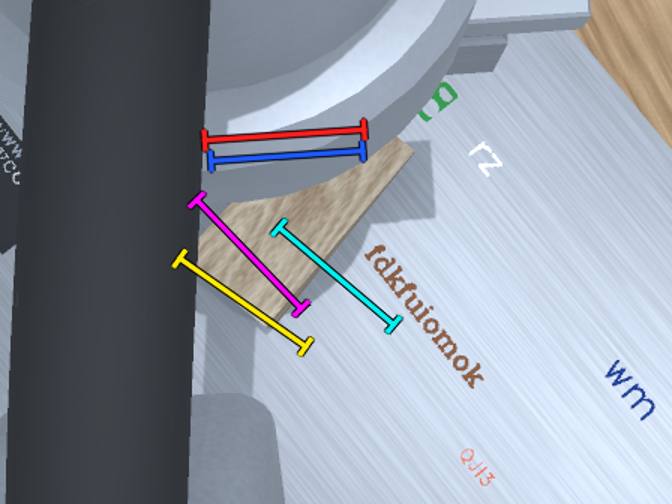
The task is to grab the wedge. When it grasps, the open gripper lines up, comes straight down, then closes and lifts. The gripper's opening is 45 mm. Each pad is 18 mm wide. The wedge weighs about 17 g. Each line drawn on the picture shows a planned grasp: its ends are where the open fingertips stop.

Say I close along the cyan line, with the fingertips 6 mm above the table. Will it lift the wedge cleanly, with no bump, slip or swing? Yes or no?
No
